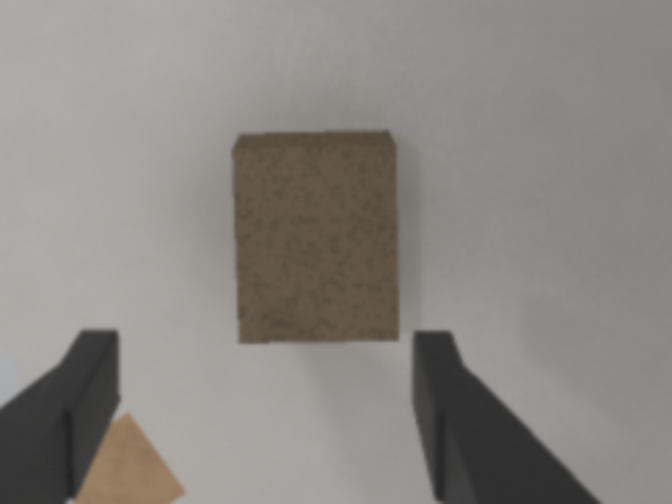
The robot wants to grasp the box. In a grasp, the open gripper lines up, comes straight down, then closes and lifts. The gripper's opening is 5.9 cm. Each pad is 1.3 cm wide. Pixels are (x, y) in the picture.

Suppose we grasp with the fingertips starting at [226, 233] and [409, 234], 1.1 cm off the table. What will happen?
It's held firmly, and lifts cleanly.
